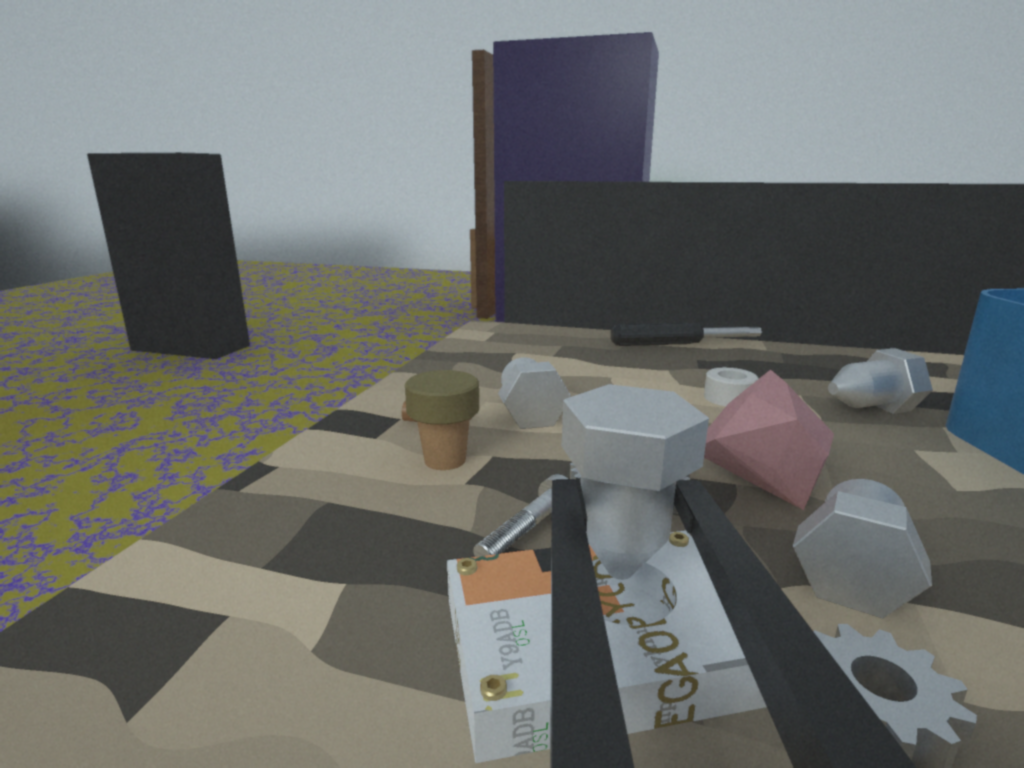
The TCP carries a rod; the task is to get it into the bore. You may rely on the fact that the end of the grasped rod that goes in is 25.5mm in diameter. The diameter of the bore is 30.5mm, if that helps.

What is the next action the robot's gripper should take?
It's lined up and straight, so slide it straight in.
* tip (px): (620, 572)
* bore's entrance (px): (624, 588)
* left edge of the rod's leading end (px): (608, 570)
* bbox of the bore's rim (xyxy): [572, 557, 677, 625]
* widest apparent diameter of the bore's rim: 106 px
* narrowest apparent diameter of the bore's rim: 66 px
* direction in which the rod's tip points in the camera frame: [-0.01, 0.94, 0.33]
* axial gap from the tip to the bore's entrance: 5.8 mm
